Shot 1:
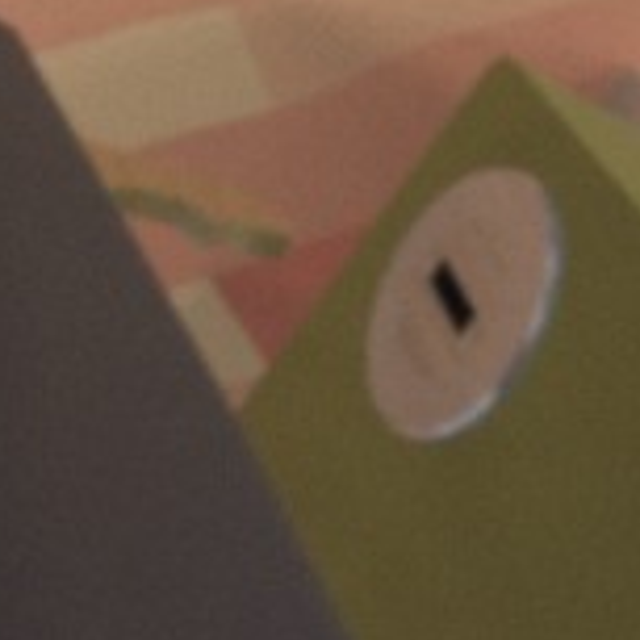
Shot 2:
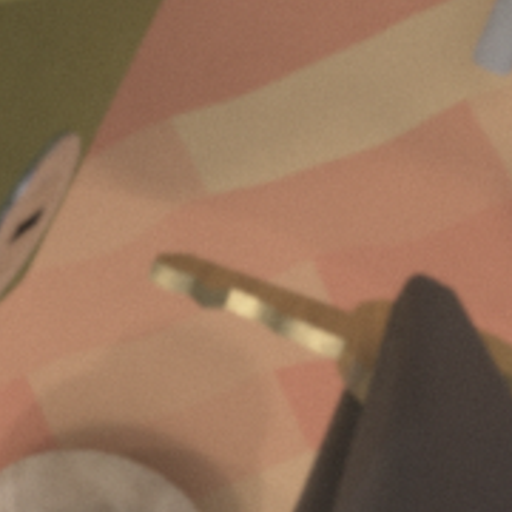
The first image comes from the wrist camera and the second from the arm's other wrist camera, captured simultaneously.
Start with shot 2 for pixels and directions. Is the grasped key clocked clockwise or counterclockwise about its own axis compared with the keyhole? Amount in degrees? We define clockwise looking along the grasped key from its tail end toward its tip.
1° counterclockwise
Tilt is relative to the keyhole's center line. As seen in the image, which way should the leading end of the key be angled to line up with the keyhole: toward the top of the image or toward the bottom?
top
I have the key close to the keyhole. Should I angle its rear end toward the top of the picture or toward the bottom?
Bottom
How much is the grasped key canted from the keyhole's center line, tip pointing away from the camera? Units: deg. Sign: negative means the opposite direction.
+6
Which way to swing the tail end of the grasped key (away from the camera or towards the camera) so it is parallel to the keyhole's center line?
Away
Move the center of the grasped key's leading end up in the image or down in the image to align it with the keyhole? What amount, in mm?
2.5 mm down
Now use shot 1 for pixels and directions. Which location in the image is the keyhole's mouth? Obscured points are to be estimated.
(452, 296)
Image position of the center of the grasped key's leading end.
(283, 240)
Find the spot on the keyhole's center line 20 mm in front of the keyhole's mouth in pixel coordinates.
(257, 192)
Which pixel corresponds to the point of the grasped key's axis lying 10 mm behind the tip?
(176, 205)
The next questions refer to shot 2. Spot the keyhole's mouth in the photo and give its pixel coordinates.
(27, 225)
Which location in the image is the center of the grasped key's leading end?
(153, 266)
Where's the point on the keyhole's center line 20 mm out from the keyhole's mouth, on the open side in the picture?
(176, 301)
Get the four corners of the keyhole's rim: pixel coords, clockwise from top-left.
(17, 226), (45, 204), (36, 223), (6, 246)
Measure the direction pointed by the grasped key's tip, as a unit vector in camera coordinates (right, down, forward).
[-0.94, -0.35, -0.05]
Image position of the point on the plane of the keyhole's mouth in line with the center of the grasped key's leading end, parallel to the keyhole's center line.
(36, 205)
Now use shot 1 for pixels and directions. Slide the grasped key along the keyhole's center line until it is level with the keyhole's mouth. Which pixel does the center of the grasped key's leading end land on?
(433, 320)
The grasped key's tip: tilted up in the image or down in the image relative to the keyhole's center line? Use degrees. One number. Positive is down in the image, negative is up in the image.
-9
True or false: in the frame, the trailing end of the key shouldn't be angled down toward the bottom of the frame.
True
